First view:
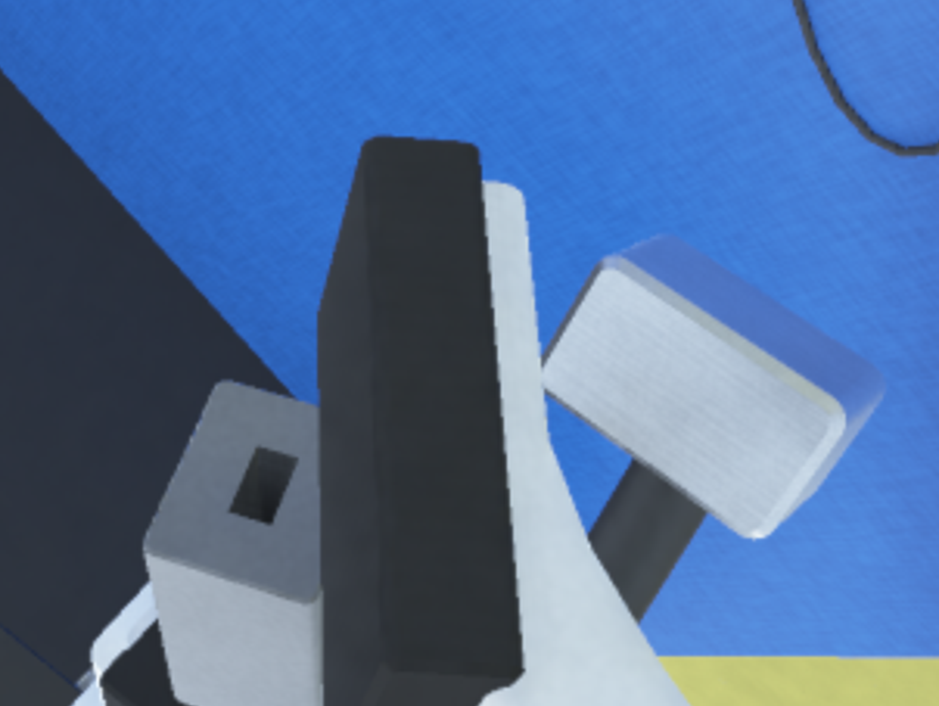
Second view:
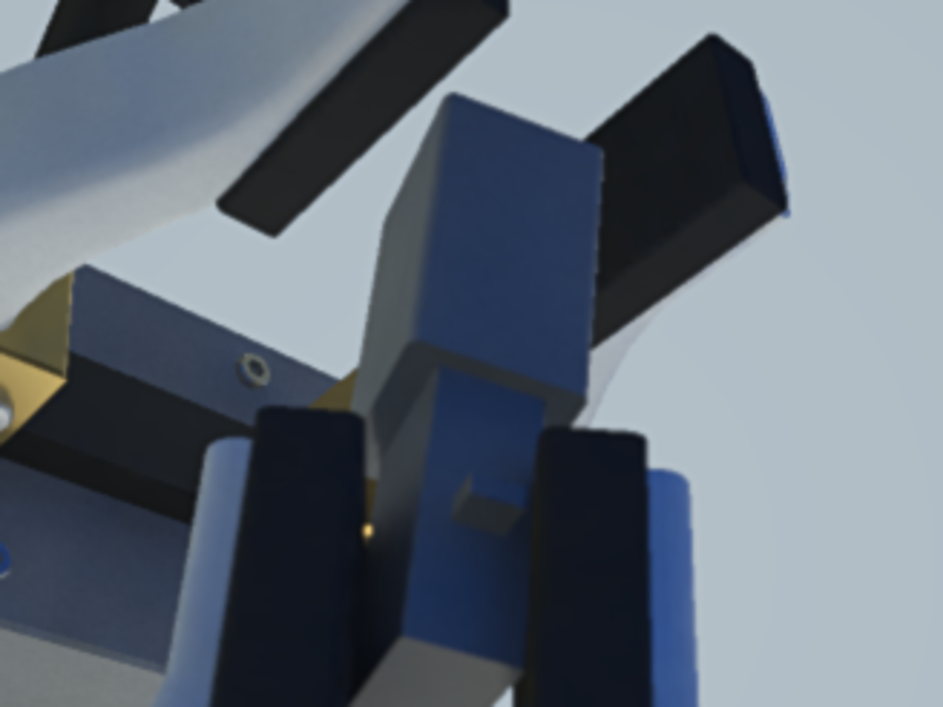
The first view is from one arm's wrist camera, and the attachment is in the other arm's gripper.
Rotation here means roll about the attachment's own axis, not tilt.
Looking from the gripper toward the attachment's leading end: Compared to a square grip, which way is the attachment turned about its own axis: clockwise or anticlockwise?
Clockwise
